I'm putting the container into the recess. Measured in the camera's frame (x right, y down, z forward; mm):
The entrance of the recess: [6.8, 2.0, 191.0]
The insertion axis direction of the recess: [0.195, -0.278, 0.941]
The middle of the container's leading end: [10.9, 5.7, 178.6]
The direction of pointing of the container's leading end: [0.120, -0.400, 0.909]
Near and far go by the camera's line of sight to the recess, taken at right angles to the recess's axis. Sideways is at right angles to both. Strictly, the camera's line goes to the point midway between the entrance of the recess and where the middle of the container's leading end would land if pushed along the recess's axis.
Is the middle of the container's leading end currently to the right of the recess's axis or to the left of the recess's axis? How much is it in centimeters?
0.60 cm right
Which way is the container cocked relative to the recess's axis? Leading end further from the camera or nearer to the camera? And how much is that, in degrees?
5 degrees nearer
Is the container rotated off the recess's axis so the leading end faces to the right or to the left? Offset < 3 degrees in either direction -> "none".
Left
